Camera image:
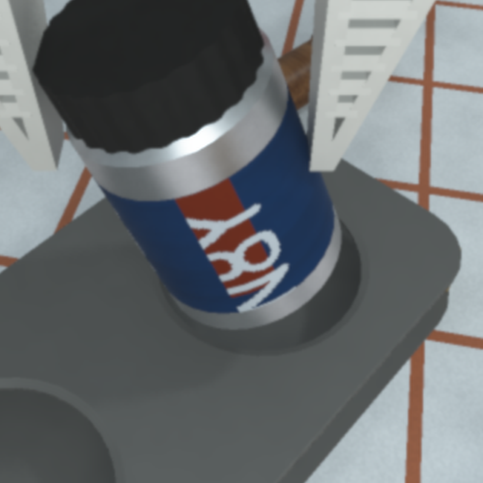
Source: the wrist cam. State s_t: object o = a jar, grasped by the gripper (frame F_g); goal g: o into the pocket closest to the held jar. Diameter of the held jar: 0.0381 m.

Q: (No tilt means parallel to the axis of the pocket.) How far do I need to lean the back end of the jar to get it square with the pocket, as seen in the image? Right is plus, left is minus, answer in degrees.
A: 19°

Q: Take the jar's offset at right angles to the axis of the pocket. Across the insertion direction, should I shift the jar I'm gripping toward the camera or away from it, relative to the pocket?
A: I should shift it away from the camera.

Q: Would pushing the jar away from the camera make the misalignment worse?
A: No

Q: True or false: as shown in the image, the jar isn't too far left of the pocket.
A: False

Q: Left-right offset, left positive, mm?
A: 1.1 mm
